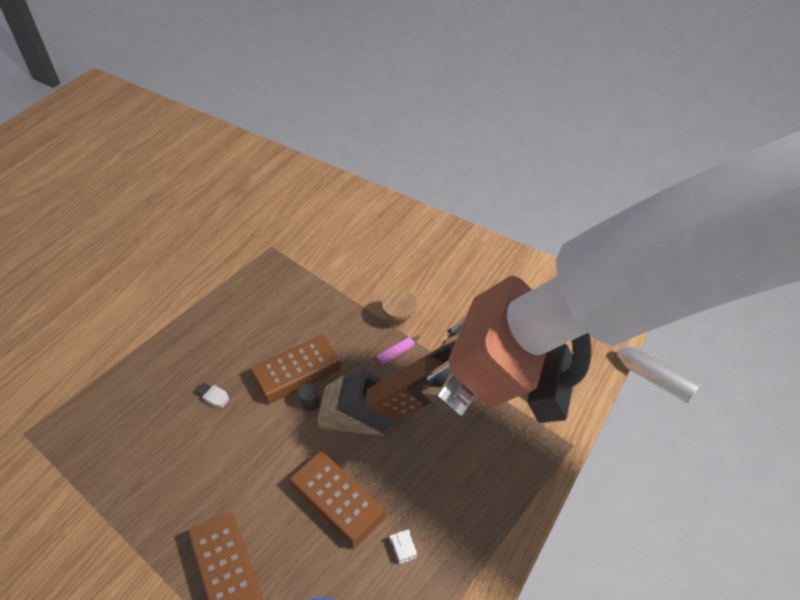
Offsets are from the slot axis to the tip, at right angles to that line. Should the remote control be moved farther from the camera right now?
Yes

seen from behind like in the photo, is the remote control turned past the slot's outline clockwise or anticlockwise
anticlockwise

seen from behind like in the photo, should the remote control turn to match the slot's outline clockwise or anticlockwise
clockwise

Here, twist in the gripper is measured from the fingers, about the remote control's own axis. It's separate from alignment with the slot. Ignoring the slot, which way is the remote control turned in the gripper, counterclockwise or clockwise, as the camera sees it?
It's turned counterclockwise in the gripper.

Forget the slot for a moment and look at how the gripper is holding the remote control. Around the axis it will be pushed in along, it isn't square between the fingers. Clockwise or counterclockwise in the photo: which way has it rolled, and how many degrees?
counterclockwise, 20 degrees

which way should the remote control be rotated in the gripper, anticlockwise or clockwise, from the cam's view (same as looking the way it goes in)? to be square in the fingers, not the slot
clockwise

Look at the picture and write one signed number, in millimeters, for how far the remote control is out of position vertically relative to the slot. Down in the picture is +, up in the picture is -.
+8.1 mm
